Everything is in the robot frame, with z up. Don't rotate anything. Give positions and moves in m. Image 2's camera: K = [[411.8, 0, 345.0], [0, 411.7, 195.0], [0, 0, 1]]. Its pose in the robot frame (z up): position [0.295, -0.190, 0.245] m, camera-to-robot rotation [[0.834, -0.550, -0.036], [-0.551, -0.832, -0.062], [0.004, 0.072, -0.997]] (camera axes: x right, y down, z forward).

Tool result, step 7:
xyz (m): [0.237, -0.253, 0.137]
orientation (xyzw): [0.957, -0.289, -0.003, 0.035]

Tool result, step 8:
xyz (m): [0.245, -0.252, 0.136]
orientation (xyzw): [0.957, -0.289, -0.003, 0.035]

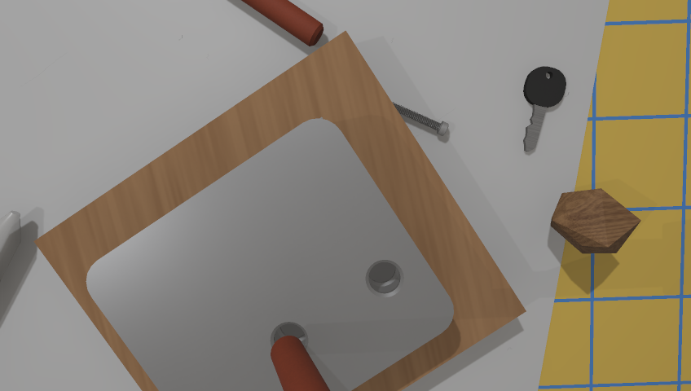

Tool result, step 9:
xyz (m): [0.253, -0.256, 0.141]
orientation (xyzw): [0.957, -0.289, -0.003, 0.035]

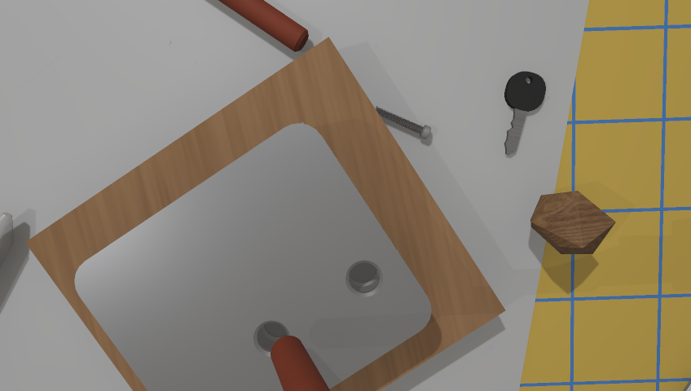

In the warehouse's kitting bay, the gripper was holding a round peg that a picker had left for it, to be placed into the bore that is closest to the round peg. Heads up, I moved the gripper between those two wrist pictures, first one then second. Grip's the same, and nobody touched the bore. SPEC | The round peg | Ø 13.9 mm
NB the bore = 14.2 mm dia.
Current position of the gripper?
[0.253, -0.256, 0.141]
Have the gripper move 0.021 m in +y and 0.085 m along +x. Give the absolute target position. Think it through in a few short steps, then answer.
Now at [0.253, -0.256, 0.141]
Move by [0.085, 0.021, 0.000]
x: 0.253 + 0.085 = 0.338
y: -0.256 + 0.021 = -0.235
z: 0.141 + 0.000 = 0.141
Final answer: [0.338, -0.235, 0.141]
